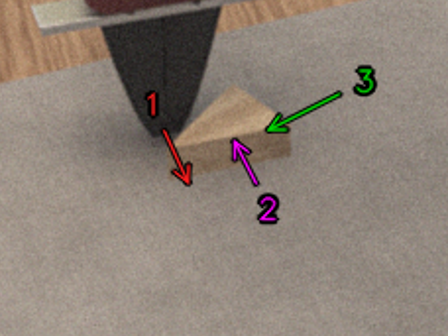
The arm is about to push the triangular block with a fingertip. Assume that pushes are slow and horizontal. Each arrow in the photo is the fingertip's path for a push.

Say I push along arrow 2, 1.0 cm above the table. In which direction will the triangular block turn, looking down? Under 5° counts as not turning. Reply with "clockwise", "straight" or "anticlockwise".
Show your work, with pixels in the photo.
The push goes from (256, 183) to (234, 141).
In the photo, it goes mostly up.
The center of mass is at (231, 134).
The push's line passes through the center of mass.
Pushing up, through the center of mass, slides it with almost no turn.
Answer: straight
